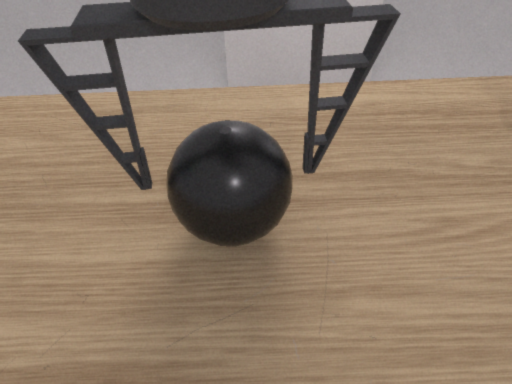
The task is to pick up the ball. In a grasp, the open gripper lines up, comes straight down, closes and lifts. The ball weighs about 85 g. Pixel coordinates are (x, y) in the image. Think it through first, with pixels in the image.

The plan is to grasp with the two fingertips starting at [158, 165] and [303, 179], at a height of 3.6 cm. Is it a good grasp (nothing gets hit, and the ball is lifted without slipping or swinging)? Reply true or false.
Way in: clear.
The fingers overlap it by 2.9 cm from their tips.
Width at the pads: 6.3 cm
Once gripped, the pads press on it about 15° from head-on.
Weight: about 85 g
Center of mass: [230, 183], 0.5 cm horizontally from the middle of where it's gripped
The pads can hold that.
Answer: true
